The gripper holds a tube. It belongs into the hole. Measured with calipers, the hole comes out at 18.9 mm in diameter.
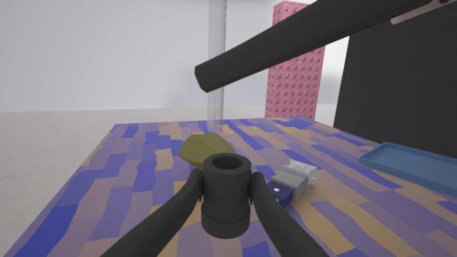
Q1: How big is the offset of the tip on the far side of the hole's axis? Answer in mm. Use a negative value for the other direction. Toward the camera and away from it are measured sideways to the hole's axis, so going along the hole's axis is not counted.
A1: 5
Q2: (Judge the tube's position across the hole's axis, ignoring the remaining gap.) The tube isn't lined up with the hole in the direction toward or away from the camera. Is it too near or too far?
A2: Too far
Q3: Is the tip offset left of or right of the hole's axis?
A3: Left
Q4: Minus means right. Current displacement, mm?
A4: 8 mm
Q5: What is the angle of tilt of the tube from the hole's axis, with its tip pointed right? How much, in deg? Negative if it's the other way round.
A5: -1
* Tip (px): [214, 130]
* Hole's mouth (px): [227, 162]
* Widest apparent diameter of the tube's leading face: 15 px
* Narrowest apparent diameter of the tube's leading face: 4 px
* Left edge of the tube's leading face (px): [207, 130]
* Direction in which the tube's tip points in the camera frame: [-0.04, 0.96, 0.27]
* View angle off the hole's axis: 64°
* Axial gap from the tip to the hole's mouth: 18 mm
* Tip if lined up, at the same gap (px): [228, 133]
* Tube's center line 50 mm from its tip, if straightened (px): [215, 41]
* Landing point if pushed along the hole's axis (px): [214, 158]
